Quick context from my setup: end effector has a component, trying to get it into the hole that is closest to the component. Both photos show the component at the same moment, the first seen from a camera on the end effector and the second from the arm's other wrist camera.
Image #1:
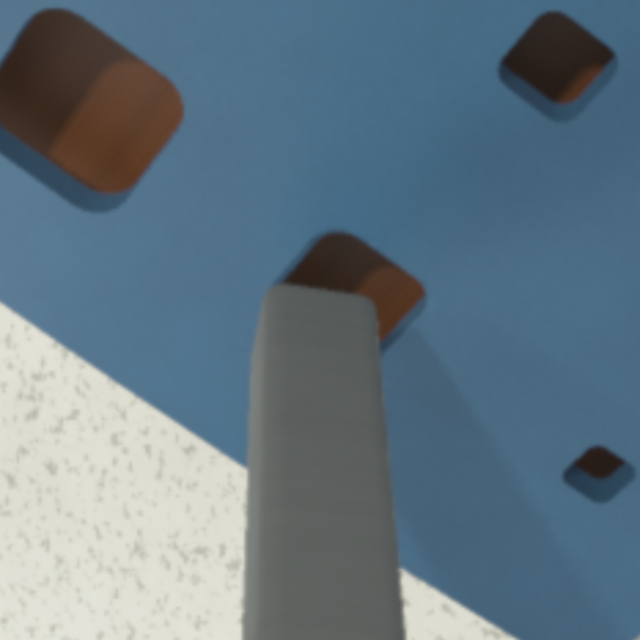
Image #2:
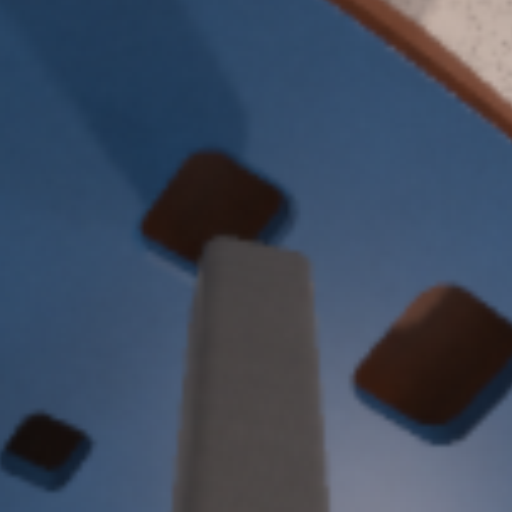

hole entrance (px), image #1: [348, 304]
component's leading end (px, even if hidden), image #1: [312, 334]
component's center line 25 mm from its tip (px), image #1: [315, 452]
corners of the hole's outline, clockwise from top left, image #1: [333, 224], [438, 298], [362, 379], [260, 309]
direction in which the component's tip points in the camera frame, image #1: [-0.02, -0.41, 0.91]
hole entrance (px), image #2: [215, 223]
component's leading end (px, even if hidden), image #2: [250, 289]
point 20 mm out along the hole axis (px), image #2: [238, 286]
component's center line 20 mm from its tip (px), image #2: [248, 364]
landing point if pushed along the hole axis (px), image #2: [233, 245]
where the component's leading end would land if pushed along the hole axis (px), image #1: [329, 279]
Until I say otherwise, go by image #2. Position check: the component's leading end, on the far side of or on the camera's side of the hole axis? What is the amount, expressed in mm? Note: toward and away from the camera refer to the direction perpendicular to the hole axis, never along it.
4.4 mm to the far side
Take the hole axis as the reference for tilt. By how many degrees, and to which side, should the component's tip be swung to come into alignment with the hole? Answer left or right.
9 degrees, left
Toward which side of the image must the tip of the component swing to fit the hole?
Left
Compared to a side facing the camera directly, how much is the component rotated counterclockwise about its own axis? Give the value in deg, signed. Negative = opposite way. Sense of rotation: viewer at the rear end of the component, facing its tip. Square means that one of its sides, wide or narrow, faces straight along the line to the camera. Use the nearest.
-12
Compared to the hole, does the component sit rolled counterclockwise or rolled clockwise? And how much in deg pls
25 degrees counterclockwise
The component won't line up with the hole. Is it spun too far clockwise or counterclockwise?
It's spun 25° too far counterclockwise.
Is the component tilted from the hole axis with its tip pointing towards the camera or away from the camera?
away
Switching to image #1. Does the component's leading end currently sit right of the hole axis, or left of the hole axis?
left
